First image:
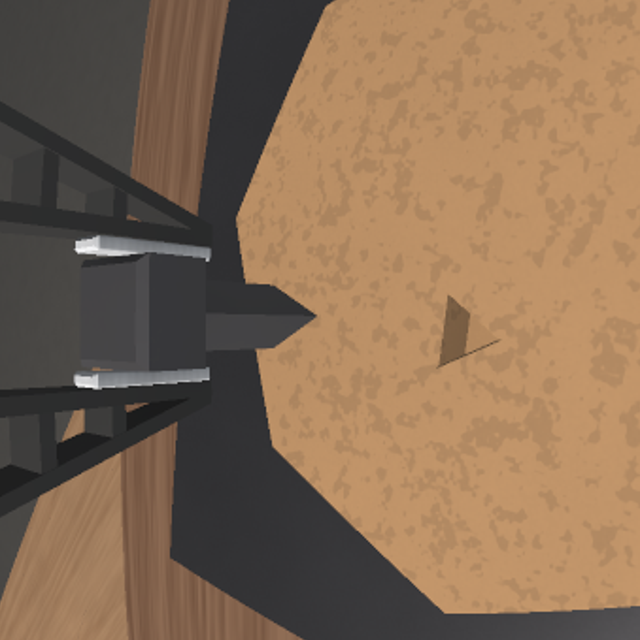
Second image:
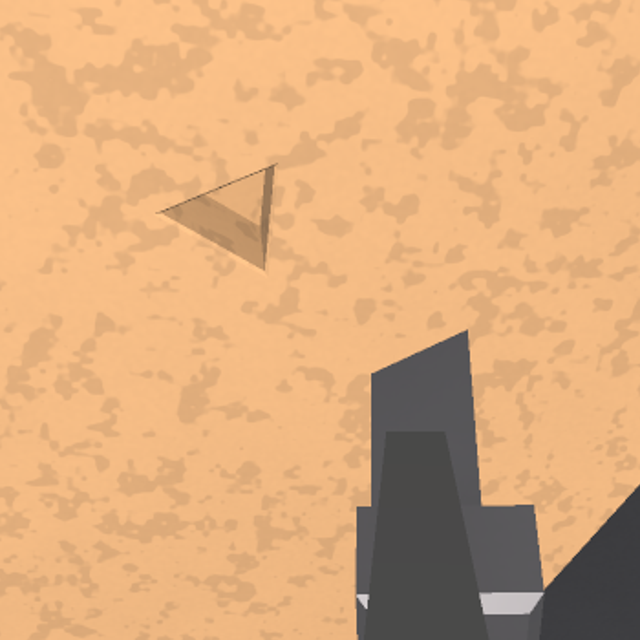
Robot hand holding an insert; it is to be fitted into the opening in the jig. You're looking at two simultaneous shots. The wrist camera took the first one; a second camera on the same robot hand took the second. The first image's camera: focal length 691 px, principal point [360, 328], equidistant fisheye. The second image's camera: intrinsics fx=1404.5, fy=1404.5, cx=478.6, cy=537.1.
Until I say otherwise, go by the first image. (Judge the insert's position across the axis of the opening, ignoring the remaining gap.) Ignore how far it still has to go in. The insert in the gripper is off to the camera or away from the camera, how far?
Away from the camera, 15.6 mm.
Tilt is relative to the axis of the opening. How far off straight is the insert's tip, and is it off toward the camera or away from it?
6.5°, away from the camera
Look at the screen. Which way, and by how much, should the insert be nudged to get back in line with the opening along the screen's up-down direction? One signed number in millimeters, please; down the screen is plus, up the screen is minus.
+1.9 mm
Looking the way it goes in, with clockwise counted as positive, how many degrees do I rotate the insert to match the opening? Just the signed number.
+8.4
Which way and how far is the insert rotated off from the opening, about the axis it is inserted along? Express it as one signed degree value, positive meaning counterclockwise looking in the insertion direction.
+8.4°
